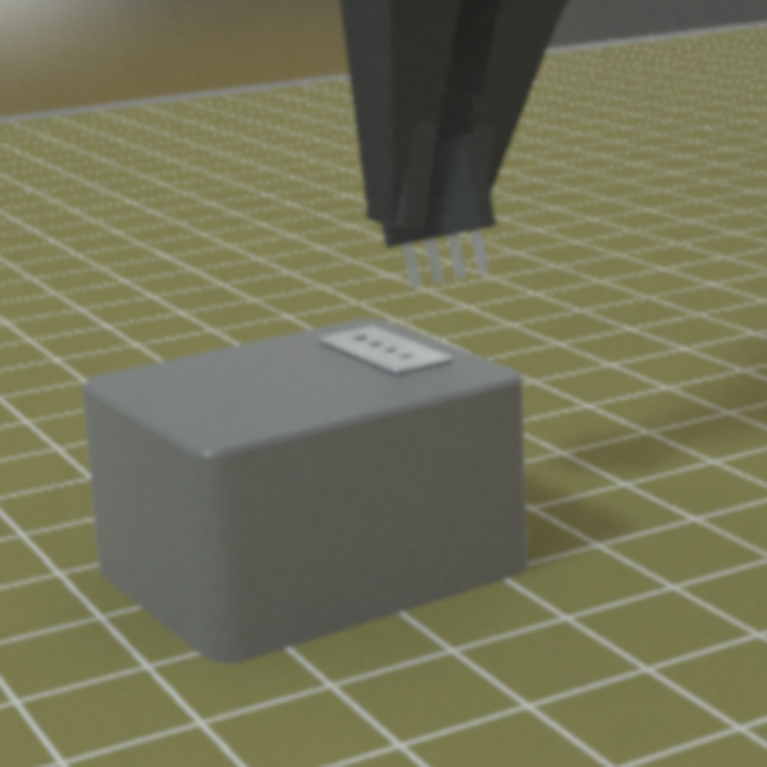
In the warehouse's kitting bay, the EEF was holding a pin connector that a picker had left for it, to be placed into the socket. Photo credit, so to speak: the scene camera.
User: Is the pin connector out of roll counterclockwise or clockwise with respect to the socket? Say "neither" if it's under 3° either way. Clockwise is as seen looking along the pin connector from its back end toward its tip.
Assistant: counterclockwise
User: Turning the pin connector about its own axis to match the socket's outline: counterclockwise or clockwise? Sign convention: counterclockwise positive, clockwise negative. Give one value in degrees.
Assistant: -27
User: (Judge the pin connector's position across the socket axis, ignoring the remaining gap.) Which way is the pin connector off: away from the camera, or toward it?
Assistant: away
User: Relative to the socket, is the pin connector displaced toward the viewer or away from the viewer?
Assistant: Away from the viewer
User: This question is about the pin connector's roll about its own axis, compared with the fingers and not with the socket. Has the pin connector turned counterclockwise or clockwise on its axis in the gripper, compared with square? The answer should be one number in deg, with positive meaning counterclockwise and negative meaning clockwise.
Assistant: 15
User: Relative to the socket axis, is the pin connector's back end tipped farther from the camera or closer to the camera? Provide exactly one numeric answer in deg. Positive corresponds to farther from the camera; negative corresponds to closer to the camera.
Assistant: 13
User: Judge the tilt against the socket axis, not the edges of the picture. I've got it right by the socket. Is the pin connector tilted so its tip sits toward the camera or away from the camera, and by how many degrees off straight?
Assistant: Tip toward the camera, 13°
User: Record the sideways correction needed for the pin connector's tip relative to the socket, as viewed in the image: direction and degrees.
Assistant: Left, 9°
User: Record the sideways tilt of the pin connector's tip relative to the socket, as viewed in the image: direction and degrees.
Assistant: Right, 9°
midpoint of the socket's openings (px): (383, 346)
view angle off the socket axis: 73°
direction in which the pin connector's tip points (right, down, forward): [0.21, 0.98, 0.01]
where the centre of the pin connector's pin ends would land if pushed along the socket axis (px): (452, 333)
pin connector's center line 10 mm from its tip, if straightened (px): (448, 229)
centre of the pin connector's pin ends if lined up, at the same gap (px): (381, 292)
